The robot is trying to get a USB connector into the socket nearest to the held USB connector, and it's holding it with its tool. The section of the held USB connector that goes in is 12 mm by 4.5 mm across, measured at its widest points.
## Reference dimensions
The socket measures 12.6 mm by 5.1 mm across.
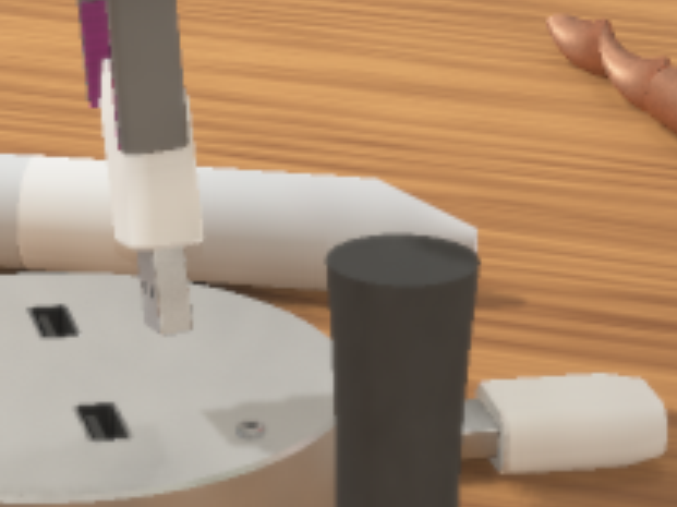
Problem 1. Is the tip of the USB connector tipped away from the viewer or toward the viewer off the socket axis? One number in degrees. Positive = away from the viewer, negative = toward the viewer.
-12
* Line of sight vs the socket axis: 67 degrees
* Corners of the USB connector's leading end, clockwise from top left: [144, 325], [176, 321], [194, 332], [161, 336]
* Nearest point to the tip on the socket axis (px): [101, 334]
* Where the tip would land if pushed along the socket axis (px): [169, 416]
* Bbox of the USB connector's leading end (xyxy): [144, 321, 194, 336]
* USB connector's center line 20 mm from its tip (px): [152, 182]

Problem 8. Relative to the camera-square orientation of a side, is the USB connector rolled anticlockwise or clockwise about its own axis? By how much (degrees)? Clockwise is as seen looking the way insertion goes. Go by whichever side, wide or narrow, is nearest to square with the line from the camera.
Anticlockwise, 11 degrees

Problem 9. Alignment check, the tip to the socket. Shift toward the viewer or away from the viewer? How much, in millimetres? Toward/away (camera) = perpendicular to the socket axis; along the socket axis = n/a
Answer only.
Toward, 2 mm

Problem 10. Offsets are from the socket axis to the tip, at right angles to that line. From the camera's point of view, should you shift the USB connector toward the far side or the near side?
The near side

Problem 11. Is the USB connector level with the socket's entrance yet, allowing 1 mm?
No
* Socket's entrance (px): [102, 422]
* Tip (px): [168, 328]
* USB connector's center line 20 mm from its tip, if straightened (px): [167, 188]
